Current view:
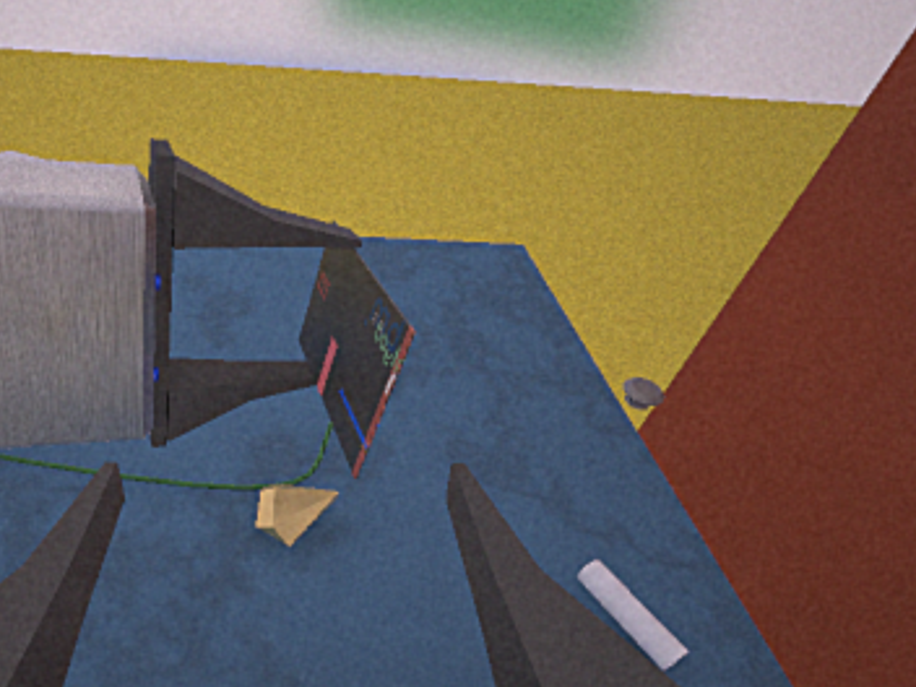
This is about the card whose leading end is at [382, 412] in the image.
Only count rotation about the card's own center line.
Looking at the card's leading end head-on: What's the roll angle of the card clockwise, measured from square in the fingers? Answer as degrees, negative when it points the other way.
5
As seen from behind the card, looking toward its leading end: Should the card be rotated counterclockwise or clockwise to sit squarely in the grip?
Clockwise
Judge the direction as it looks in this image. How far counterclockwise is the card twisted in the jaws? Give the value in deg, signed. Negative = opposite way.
-5
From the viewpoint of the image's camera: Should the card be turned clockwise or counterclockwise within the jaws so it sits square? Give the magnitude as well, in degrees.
Counterclockwise, 5°
